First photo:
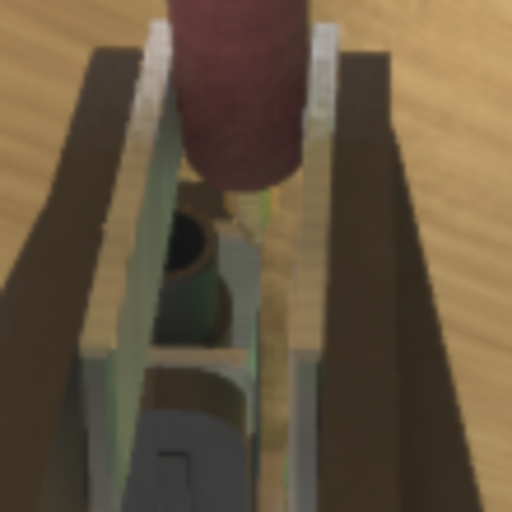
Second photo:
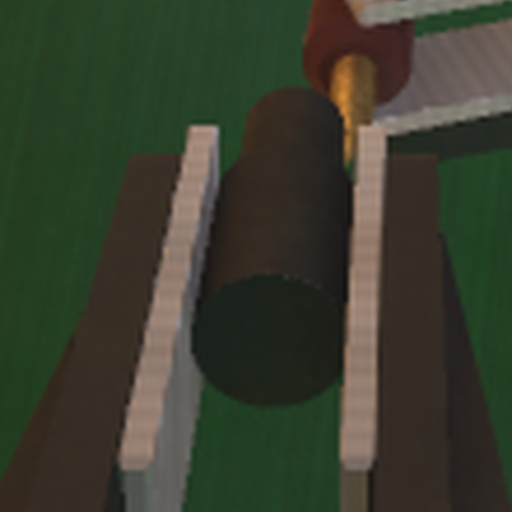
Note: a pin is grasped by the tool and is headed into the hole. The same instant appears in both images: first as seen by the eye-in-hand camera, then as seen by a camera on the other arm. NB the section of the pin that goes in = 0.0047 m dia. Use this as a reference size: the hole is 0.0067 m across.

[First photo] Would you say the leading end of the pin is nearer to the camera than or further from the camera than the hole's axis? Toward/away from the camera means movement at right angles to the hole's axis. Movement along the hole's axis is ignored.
Nearer

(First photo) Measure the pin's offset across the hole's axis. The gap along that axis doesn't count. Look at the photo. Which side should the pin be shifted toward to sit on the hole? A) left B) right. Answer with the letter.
A

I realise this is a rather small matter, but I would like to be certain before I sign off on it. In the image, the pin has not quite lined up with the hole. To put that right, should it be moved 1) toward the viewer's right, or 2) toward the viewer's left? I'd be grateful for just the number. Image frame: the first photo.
2

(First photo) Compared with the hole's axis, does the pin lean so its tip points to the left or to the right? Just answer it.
Right

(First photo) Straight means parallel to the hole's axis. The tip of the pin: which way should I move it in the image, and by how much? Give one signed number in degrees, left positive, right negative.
3.1°

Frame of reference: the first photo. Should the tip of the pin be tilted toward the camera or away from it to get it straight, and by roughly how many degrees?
Toward the camera, 2.1°

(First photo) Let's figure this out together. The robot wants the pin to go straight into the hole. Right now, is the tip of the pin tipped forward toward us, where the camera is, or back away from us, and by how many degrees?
Back away from us, 2.1 degrees.

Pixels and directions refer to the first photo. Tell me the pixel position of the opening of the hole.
(172, 241)

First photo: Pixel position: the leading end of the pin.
(254, 242)

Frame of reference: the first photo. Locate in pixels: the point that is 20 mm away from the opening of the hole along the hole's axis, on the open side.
(170, 117)

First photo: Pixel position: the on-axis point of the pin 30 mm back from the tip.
(241, 51)

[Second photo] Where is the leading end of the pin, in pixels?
(343, 165)

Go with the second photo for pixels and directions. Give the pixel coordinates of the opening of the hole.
(295, 128)

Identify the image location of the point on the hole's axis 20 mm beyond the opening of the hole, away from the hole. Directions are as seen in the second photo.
(308, 21)

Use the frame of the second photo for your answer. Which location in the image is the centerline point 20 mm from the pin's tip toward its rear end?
(358, 51)

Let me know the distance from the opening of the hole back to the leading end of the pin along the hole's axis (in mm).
7 mm

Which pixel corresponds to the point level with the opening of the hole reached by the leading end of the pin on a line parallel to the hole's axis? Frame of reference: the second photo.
(340, 205)

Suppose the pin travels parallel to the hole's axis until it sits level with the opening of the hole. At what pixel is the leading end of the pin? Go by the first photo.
(253, 281)
